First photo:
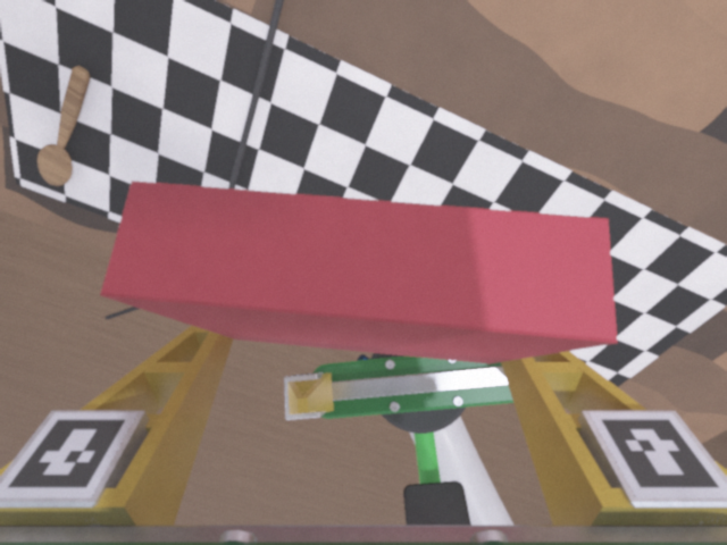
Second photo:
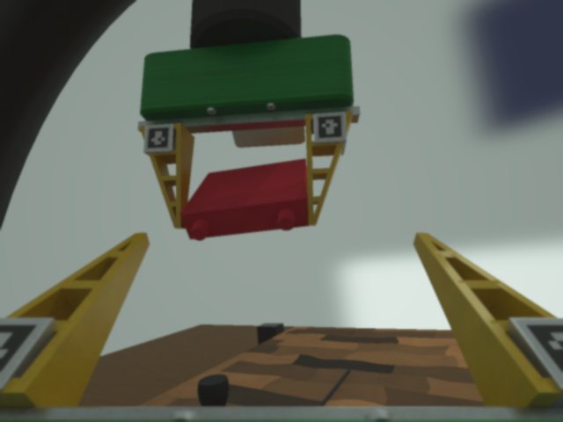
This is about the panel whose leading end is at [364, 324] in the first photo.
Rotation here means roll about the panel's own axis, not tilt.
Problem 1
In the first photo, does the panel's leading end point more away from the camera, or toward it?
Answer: away
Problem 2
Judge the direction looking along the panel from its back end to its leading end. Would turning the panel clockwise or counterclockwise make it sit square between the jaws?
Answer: counterclockwise
